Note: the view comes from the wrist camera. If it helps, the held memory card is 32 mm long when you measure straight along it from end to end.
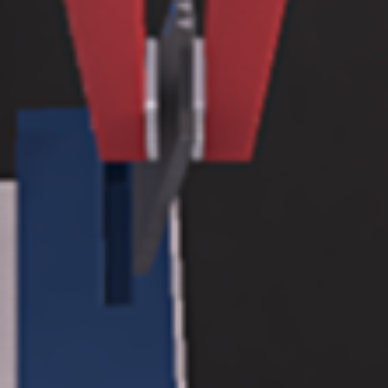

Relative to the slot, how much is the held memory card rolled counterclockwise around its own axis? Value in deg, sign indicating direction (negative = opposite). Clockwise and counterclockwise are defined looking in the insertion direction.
-2

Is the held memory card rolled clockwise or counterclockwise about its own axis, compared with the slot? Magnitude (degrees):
2° clockwise
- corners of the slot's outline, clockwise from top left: [101, 141], [127, 140], [131, 301], [105, 302]
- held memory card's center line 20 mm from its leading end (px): [167, 116]
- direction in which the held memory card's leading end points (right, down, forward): [-0.19, 0.42, 0.89]

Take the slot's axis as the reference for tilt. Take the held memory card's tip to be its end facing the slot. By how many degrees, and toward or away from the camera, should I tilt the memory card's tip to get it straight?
5 degrees, away from the camera.

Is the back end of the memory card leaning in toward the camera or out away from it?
away
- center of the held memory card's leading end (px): [140, 200]

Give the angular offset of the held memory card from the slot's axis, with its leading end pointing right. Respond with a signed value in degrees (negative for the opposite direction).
-11

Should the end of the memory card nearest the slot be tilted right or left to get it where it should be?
right
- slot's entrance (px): [116, 219]
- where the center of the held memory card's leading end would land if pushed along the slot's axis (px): [141, 214]
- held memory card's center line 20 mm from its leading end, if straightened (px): [137, 128]
